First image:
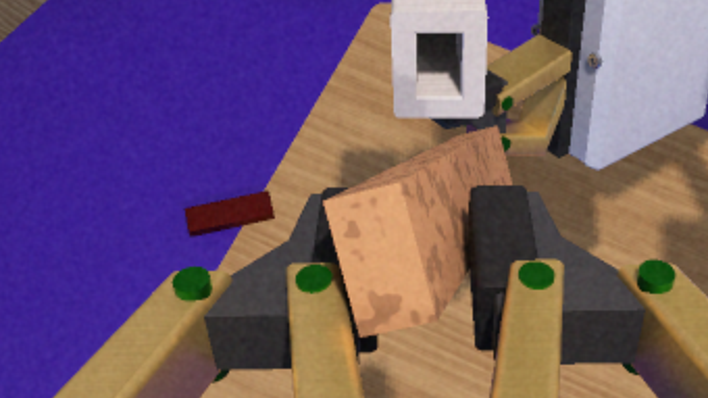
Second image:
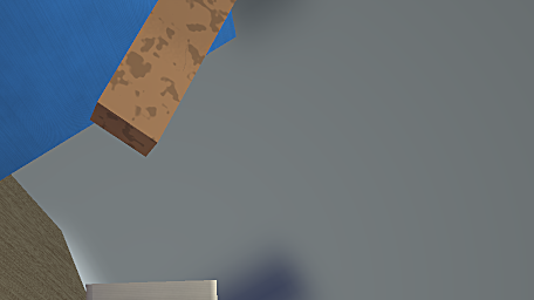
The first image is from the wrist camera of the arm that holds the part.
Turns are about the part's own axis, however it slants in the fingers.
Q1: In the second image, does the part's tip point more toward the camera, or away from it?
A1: toward
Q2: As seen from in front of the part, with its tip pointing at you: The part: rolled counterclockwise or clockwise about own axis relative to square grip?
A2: clockwise
